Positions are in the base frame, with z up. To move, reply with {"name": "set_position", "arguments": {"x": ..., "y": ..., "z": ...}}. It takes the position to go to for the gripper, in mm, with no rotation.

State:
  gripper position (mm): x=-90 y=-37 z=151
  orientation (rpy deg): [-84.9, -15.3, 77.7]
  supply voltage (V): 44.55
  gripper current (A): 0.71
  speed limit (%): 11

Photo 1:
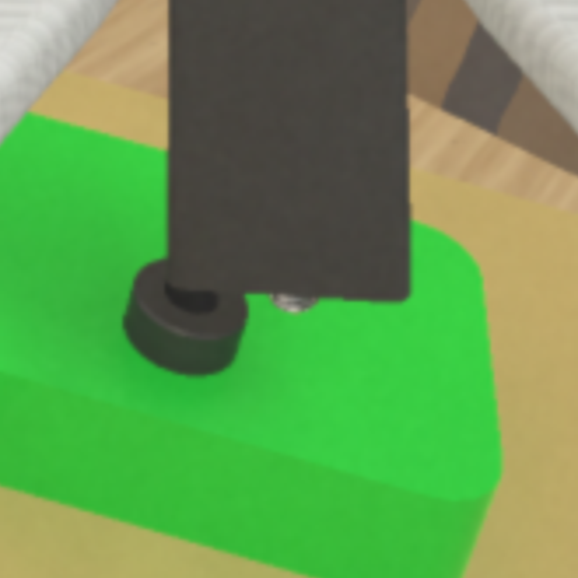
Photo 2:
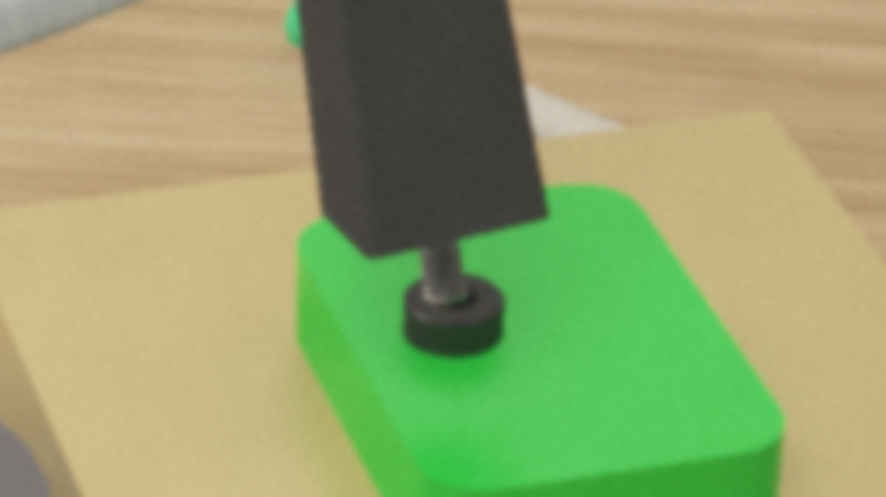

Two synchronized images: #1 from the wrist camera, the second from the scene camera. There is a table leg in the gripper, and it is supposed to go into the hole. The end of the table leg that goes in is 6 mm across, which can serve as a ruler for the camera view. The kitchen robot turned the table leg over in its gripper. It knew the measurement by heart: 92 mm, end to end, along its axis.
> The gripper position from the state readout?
x=-90 y=-37 z=151
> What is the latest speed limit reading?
11%
